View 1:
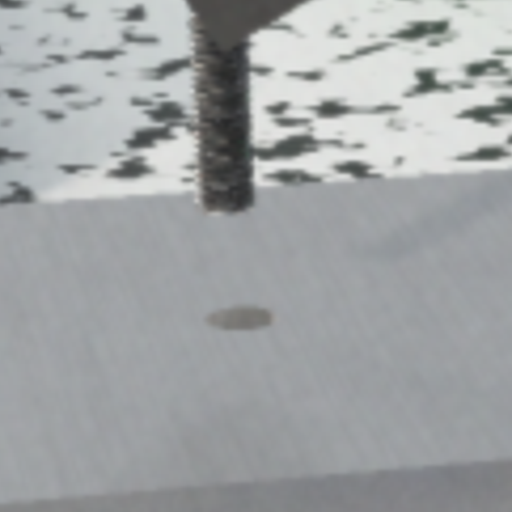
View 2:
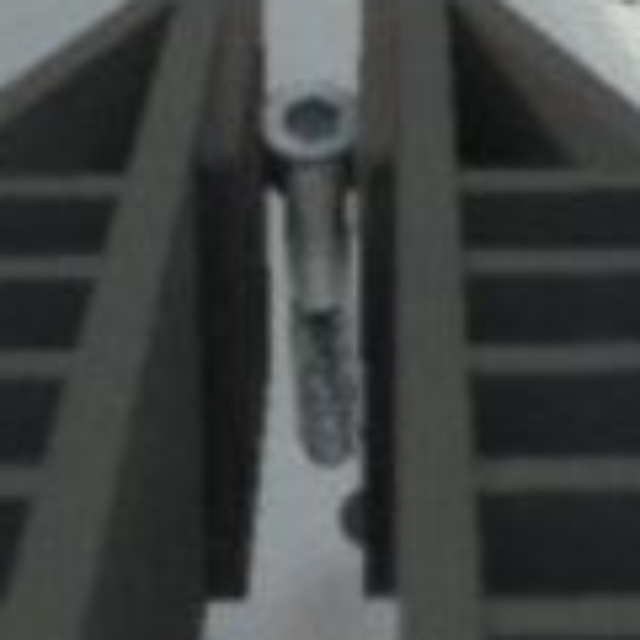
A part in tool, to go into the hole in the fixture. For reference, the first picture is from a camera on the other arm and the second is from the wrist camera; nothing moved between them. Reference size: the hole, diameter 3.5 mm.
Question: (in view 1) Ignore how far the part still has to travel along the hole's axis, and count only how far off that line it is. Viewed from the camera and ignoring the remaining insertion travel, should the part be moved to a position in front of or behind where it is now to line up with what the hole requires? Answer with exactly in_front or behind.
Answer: behind

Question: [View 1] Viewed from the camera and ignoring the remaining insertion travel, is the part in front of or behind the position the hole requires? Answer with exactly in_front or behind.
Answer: in_front
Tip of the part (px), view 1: (225, 208)
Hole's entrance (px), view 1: (241, 318)
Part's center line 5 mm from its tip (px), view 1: (221, 107)
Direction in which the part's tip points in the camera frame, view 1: [0.02, 0.98, 0.22]
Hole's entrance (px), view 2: (374, 517)
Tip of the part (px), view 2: (327, 442)
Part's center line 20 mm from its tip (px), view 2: (314, 172)
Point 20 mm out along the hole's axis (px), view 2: (365, 265)
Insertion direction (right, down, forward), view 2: [0.03, 0.74, 0.67]
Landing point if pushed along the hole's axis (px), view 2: (331, 516)
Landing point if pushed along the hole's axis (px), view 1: (228, 332)
